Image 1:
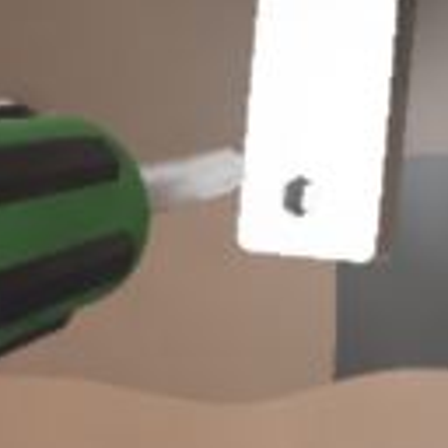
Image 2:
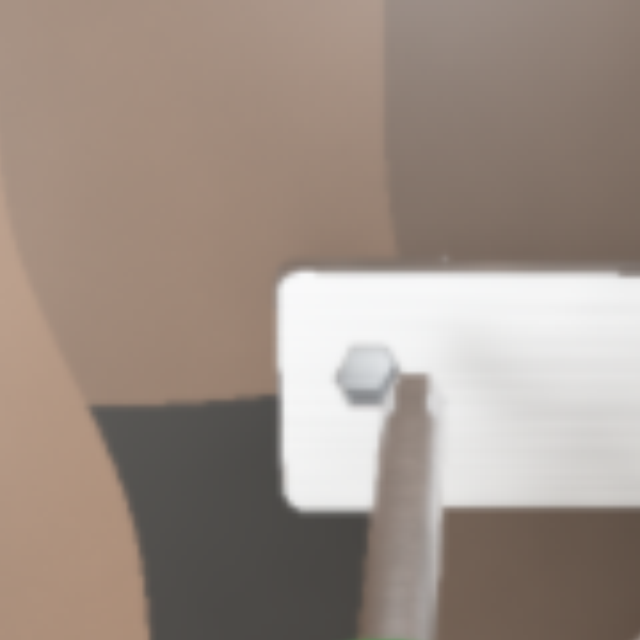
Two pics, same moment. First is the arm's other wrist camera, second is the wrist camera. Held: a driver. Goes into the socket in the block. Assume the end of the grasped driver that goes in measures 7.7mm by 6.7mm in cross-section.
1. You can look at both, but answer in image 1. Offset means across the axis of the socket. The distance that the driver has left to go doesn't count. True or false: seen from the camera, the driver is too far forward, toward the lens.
False
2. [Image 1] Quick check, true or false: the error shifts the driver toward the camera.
False
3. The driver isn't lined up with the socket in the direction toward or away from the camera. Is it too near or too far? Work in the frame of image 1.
Too far
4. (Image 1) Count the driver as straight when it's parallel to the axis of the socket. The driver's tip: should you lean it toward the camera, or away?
toward
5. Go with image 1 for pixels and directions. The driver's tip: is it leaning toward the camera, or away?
away
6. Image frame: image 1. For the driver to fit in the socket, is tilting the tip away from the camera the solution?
No
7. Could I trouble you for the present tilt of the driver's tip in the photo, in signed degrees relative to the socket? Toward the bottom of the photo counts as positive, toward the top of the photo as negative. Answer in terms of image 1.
-7°
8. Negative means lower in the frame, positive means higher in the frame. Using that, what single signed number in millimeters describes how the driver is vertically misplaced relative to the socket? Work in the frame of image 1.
+3.2 mm
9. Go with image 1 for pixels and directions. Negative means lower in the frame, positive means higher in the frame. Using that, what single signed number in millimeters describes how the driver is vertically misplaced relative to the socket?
+3.2 mm
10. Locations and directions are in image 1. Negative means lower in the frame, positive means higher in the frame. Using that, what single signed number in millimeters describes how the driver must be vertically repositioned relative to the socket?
-3.2 mm
